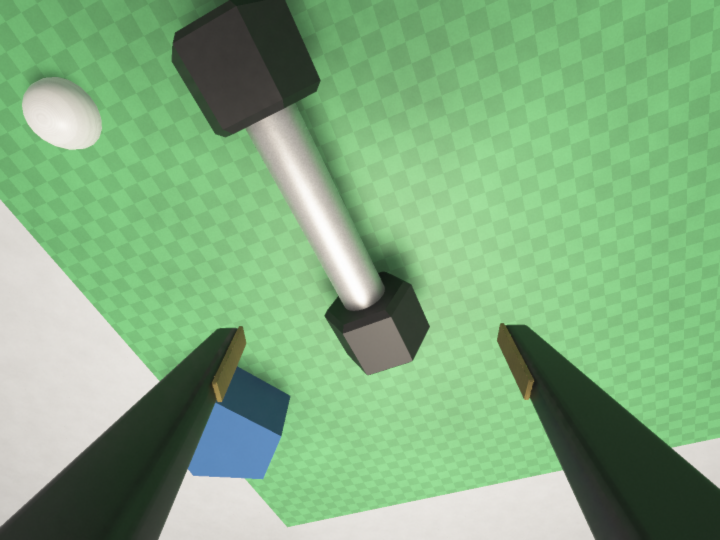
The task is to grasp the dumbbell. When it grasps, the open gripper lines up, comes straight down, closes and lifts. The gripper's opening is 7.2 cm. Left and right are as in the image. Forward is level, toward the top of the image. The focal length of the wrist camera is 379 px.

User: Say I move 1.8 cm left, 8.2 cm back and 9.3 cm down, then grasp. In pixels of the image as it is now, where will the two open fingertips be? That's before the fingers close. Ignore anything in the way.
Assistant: [278, 344] and [397, 342]

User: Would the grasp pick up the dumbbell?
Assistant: No.
